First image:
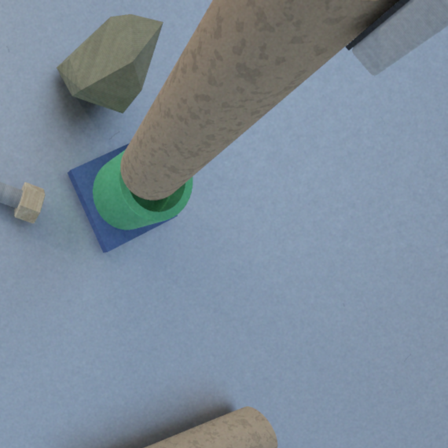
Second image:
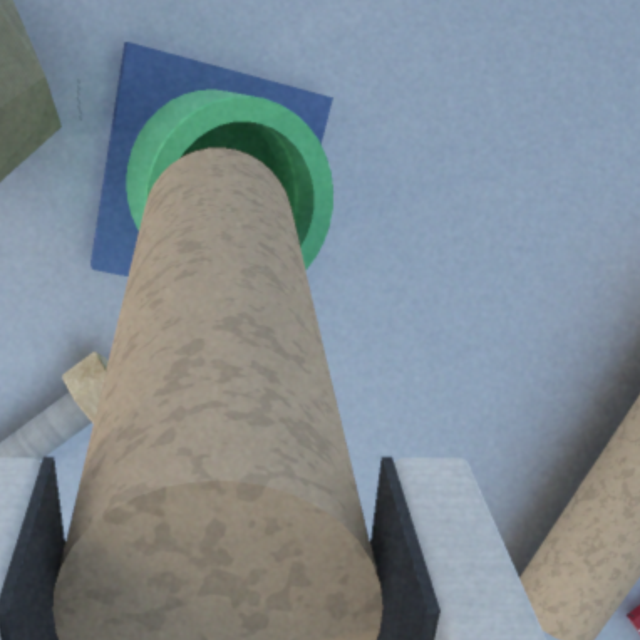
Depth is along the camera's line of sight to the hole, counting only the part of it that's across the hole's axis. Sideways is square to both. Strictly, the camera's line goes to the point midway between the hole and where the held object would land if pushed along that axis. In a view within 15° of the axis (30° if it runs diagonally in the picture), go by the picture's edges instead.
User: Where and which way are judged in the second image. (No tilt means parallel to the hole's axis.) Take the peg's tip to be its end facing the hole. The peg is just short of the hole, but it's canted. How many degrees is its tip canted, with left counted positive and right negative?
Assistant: -11°

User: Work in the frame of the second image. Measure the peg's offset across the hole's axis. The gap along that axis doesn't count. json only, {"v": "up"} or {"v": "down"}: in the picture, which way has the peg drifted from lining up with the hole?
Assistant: {"v": "down"}

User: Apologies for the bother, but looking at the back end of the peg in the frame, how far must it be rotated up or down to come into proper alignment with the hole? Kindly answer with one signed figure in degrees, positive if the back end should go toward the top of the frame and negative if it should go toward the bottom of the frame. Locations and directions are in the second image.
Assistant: +7°

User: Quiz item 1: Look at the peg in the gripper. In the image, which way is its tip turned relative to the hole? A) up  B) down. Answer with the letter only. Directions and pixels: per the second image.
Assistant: A

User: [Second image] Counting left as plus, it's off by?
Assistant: 6 mm
